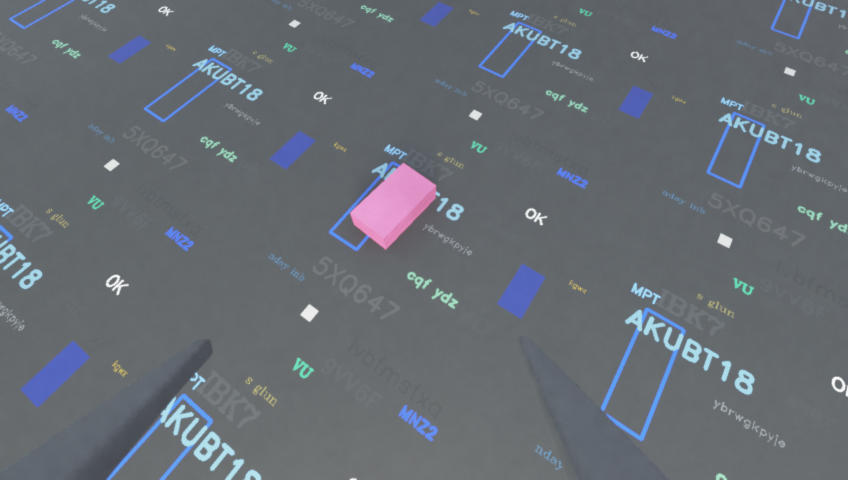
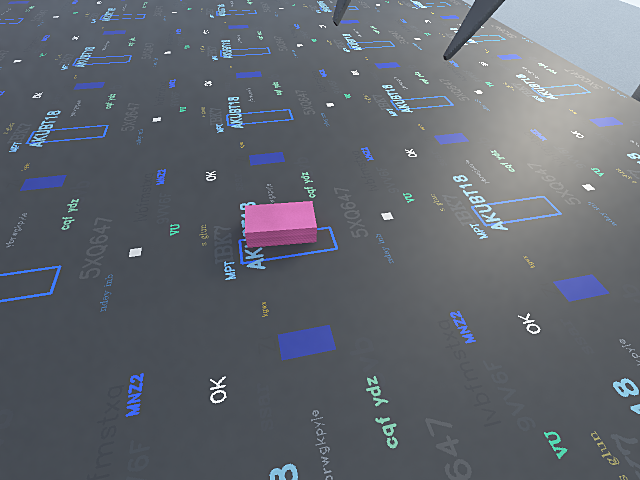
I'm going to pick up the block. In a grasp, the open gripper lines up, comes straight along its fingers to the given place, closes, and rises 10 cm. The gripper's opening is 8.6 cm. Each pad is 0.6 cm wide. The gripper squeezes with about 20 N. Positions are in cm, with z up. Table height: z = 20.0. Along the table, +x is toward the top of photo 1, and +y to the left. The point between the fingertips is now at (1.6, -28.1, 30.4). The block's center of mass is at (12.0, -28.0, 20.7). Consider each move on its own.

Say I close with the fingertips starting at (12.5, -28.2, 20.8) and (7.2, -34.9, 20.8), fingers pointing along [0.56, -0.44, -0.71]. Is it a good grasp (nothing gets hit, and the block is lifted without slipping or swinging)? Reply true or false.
false

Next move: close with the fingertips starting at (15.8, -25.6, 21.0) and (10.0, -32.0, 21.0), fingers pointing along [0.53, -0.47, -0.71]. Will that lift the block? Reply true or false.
true

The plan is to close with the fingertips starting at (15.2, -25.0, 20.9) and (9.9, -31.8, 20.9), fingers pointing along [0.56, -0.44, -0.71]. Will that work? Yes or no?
Yes

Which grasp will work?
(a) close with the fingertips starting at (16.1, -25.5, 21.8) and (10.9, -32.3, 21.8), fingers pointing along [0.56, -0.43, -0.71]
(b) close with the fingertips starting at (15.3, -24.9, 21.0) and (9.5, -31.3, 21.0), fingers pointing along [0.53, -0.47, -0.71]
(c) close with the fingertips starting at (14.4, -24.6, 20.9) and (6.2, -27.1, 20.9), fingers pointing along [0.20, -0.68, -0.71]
(b)

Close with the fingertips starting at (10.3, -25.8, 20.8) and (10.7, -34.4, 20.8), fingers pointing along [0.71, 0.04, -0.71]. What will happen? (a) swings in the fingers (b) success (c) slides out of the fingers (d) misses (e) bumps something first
c

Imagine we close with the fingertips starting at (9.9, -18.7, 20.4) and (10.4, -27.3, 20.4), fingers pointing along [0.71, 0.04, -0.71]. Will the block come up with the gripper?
No.

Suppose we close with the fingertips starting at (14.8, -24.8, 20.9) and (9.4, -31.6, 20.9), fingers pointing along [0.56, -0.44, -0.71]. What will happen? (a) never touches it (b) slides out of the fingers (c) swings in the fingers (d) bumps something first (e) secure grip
e

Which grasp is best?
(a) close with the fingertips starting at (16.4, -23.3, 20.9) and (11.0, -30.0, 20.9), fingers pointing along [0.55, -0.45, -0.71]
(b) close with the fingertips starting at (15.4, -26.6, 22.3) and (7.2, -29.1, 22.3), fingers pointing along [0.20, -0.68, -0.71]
(a)

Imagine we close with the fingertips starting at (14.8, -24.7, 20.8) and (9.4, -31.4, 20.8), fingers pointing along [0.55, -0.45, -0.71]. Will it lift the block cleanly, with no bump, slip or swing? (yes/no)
yes
